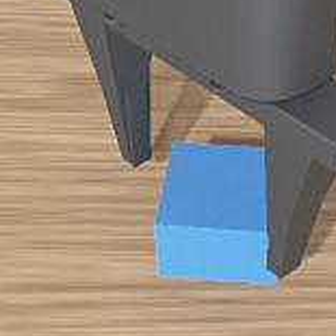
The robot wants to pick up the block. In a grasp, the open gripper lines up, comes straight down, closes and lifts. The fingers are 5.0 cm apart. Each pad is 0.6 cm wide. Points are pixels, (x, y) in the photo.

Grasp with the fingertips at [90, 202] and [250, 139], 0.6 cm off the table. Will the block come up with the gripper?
No.
